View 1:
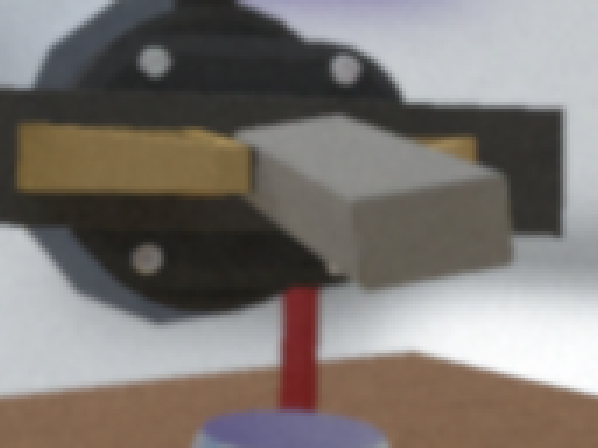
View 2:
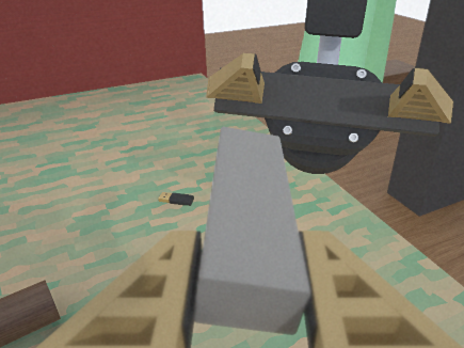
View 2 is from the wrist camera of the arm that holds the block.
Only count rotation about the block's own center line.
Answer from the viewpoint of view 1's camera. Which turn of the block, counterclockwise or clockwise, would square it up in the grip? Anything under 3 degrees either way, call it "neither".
Clockwise
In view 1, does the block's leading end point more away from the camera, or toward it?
Toward
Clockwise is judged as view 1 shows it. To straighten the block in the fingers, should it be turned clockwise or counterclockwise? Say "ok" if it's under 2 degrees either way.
Clockwise
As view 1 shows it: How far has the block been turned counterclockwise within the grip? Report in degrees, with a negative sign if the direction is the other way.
11
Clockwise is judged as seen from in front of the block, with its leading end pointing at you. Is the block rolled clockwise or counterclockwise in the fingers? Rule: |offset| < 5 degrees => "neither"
Counterclockwise
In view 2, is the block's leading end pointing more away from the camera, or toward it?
Away
